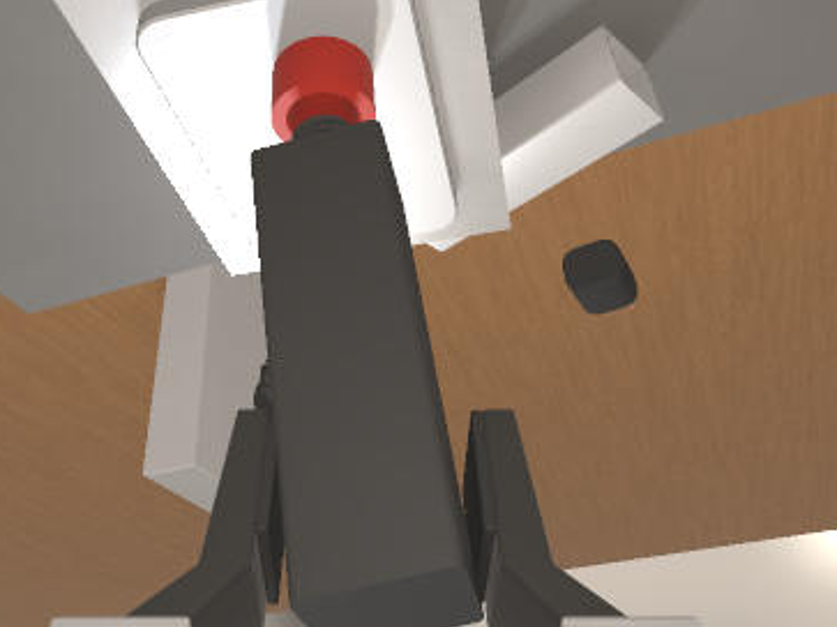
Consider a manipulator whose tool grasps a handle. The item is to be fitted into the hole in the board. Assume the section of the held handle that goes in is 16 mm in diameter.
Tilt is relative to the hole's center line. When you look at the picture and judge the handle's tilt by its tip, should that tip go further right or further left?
The tip should go further right.
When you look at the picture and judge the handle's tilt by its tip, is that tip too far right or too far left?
The tip is too far left.
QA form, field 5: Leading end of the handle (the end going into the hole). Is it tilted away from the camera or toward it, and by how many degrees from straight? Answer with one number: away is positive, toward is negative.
6°
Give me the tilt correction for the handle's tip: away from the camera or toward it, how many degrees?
Toward the camera, 6°
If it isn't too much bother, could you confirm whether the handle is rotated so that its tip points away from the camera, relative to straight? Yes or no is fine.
Yes
